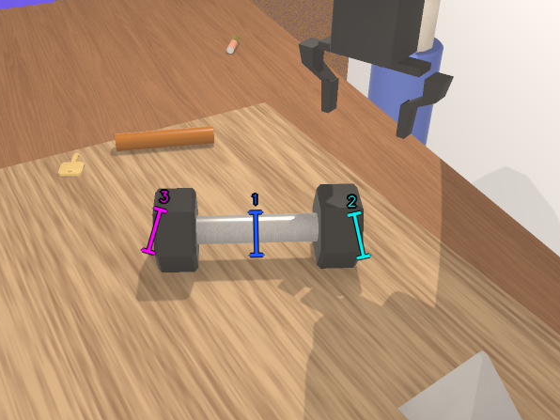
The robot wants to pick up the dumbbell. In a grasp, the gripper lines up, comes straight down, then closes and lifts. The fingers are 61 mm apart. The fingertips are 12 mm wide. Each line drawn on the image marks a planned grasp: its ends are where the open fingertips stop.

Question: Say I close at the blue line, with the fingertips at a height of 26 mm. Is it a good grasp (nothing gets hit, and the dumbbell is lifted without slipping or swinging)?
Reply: Yes
